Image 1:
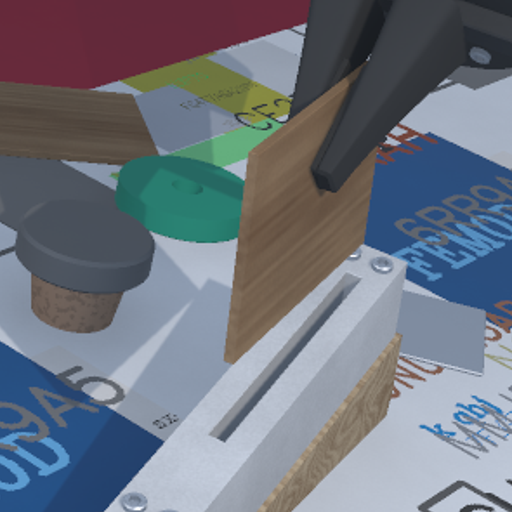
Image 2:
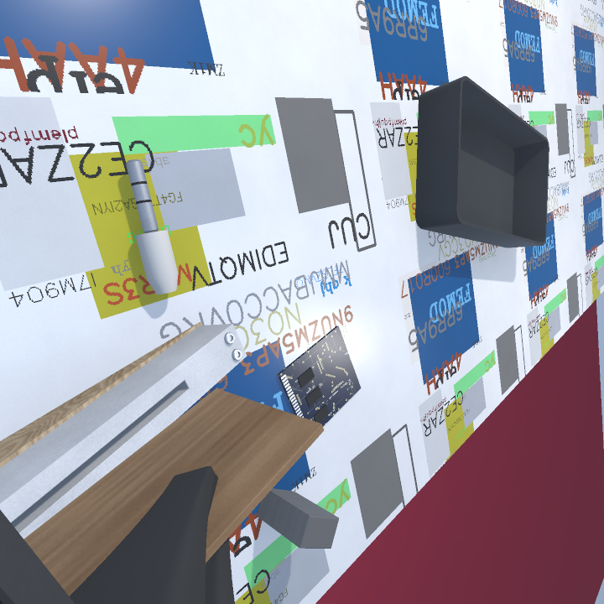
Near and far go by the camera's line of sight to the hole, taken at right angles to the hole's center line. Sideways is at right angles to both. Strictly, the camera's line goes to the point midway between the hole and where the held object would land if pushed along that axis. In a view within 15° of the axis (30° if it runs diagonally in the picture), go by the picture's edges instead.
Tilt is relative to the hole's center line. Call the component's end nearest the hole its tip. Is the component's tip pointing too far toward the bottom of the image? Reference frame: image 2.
No
